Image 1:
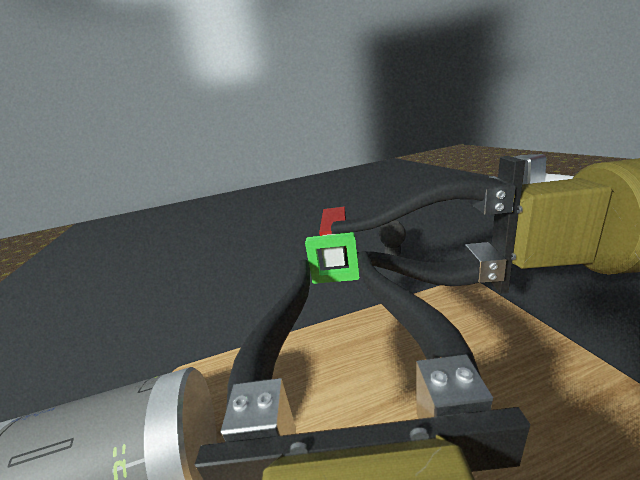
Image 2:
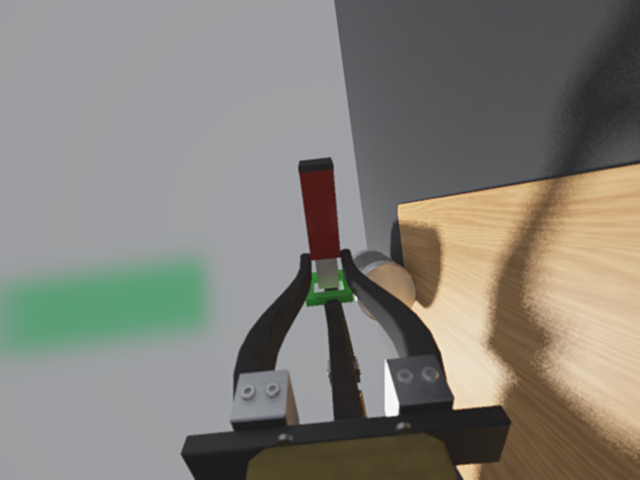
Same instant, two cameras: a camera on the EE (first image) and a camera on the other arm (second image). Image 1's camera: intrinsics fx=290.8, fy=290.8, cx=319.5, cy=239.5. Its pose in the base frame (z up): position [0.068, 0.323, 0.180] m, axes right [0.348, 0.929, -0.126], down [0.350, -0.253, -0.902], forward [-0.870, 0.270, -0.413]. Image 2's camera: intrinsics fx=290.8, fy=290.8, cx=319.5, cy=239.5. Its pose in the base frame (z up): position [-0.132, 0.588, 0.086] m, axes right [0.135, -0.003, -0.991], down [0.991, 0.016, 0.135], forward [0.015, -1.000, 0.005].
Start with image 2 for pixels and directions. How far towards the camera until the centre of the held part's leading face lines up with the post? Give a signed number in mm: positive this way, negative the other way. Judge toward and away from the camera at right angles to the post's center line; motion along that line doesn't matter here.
0
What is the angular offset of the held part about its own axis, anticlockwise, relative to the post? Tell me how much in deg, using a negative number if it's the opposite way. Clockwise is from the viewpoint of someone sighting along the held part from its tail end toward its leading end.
0
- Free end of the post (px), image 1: (333, 256)
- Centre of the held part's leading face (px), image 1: (333, 256)
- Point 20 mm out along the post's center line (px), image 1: (332, 271)
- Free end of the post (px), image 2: (328, 282)
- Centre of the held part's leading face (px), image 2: (327, 282)
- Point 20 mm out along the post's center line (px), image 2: (331, 304)
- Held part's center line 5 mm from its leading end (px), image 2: (328, 288)
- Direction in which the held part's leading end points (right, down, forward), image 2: [-0.10, -0.90, -0.43]
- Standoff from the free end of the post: 0 mm
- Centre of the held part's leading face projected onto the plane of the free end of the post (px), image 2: (327, 282)
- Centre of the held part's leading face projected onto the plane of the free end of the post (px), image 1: (333, 256)
